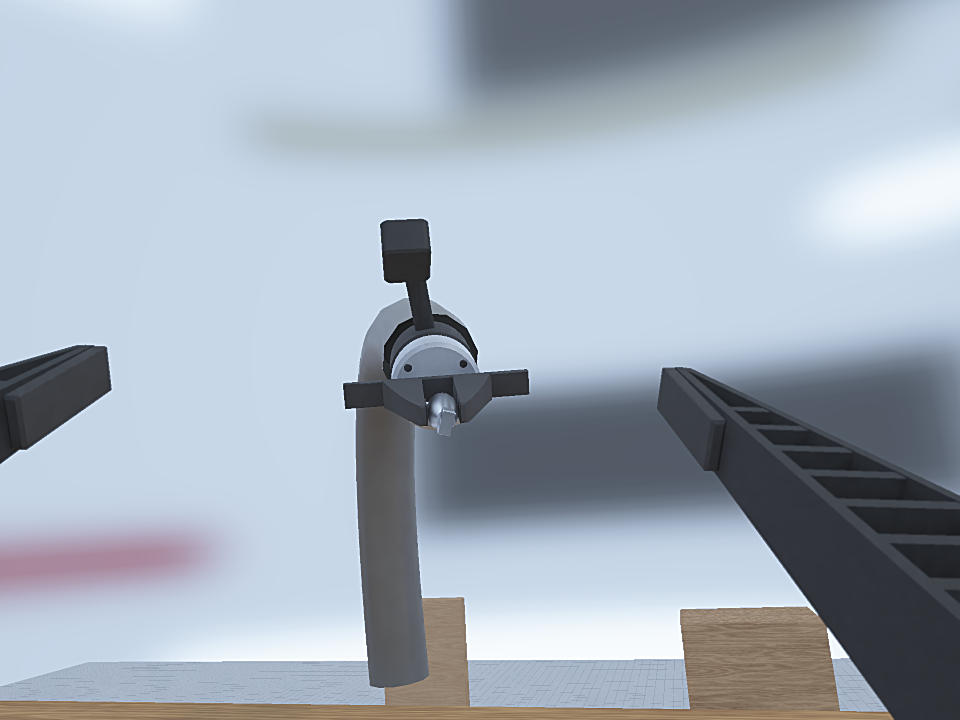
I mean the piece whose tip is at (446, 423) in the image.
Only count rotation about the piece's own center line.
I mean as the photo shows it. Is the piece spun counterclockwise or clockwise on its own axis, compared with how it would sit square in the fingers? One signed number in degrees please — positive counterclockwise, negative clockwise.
-18

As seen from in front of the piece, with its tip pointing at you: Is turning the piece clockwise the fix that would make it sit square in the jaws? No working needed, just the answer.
no
